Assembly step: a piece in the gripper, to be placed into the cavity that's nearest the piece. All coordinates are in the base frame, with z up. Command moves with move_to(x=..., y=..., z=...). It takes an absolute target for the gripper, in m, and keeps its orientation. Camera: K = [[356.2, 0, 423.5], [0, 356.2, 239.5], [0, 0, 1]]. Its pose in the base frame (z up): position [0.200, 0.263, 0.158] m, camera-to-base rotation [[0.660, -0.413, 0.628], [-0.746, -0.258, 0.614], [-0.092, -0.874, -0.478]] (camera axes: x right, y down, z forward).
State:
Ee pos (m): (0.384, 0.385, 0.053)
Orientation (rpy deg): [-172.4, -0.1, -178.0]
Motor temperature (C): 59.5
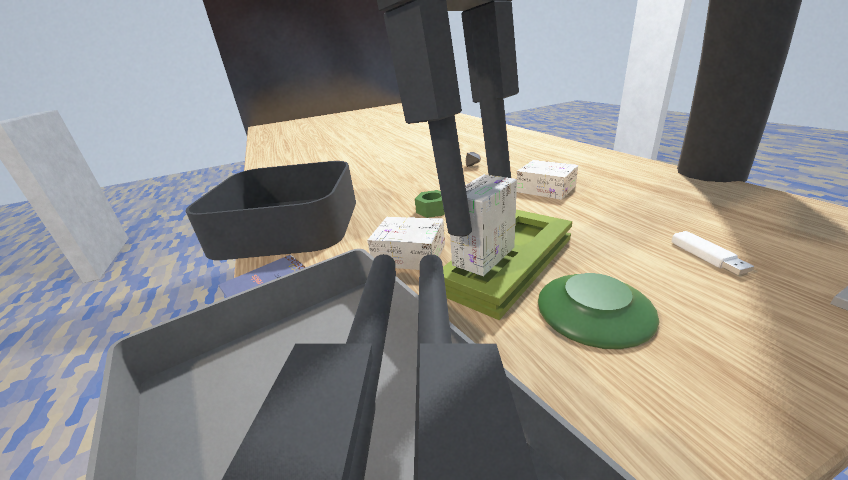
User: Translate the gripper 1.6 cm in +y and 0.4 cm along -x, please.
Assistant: move_to(x=0.380, y=0.401, z=0.053)
